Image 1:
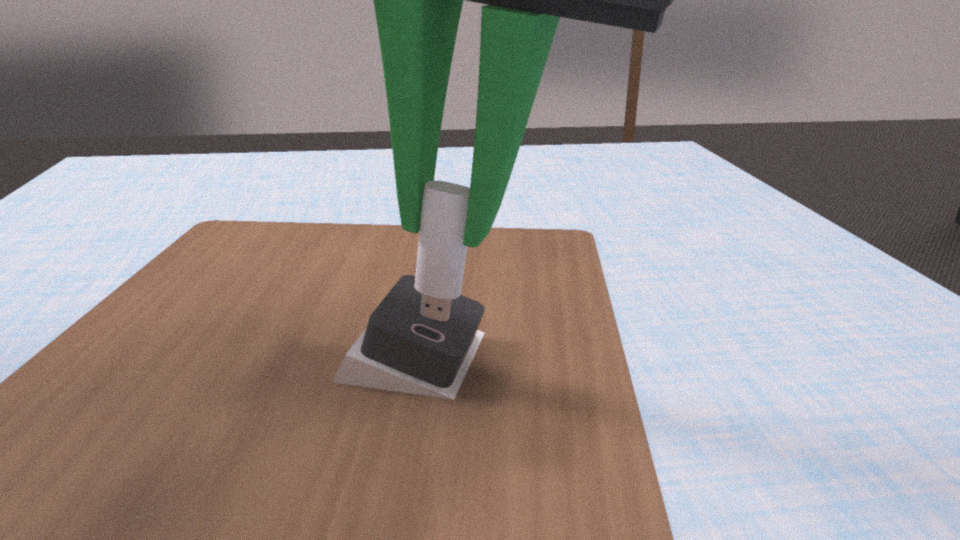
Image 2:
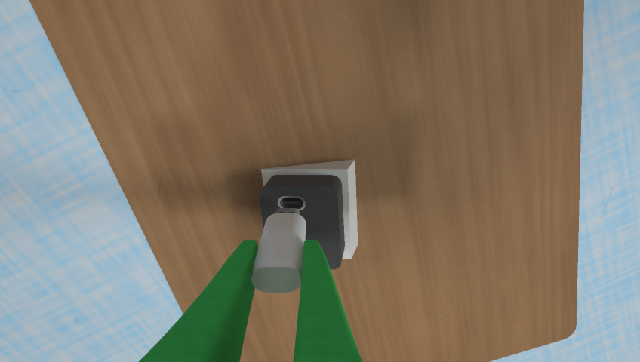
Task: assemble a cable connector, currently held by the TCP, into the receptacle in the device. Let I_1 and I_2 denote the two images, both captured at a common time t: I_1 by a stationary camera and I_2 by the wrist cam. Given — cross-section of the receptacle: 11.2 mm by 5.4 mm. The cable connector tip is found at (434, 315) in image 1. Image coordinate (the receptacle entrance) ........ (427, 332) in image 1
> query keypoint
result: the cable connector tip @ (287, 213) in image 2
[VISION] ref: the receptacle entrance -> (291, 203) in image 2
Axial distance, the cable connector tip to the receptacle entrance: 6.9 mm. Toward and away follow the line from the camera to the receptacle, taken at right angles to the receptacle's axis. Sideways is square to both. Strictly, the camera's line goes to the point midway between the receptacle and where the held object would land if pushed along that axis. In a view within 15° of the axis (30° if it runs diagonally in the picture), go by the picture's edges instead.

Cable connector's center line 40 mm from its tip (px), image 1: (446, 214)

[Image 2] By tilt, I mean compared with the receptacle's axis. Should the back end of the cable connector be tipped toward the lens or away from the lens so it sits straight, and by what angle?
Away from the lens, 6°
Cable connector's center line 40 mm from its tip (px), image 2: (279, 263)
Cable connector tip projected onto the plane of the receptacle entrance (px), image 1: (429, 331)
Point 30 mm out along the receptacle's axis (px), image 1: (451, 263)

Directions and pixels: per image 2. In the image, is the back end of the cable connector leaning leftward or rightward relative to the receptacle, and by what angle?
Rightward, 9°

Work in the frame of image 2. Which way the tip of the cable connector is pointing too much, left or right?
It points too much to the left.

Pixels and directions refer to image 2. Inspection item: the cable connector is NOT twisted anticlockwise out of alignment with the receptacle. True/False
True

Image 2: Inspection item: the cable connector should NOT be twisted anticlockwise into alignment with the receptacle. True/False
False
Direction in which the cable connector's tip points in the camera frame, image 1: [-0.13, 0.89, 0.44]
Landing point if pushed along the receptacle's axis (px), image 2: (291, 206)

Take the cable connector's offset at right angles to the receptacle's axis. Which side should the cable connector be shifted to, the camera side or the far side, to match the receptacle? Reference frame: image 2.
The camera side, 1 mm.

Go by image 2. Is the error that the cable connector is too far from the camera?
Yes
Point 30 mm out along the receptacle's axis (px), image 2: (272, 236)
